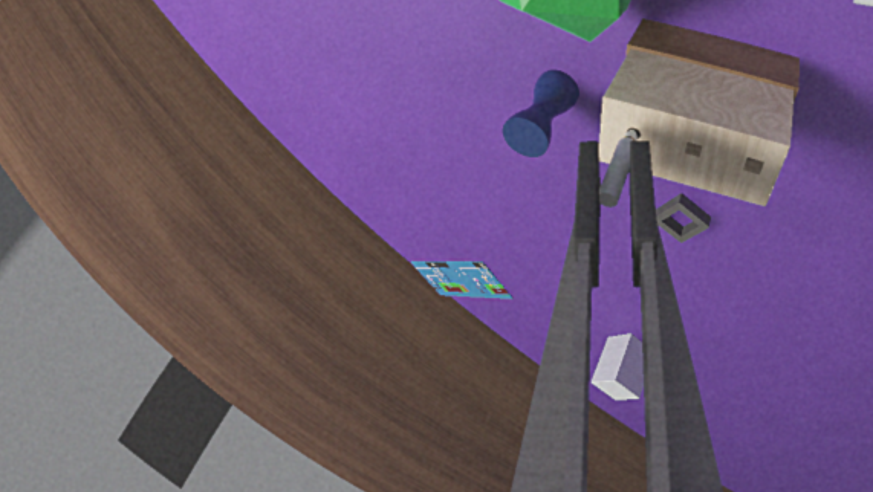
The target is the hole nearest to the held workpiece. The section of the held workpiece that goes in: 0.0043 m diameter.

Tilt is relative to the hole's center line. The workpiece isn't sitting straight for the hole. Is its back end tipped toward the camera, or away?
Away

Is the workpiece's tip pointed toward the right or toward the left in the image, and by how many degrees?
Toward the left, 3°

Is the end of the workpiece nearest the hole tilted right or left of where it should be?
left

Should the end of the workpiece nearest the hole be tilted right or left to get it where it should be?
right

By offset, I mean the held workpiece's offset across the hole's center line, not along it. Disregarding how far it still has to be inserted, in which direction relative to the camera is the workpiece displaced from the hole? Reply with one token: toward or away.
toward

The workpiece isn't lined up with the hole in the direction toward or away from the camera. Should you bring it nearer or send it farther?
Farther
